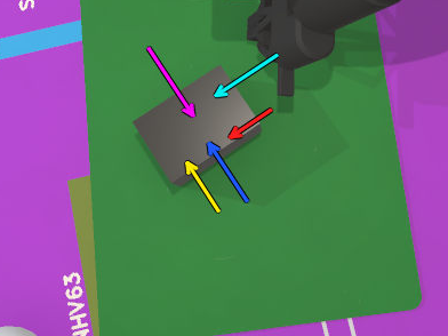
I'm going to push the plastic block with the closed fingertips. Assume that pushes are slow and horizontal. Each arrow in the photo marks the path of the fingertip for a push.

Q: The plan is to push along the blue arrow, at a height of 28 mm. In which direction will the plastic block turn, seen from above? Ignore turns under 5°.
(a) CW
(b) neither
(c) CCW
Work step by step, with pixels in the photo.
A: The push goes from (246, 200) to (209, 143).
In the photo, it goes mostly up.
The center of mass is at (199, 126).
The push's line passes through the center of mass.
Pushing up, through the center of mass, slides it with almost no turn.
Answer: b
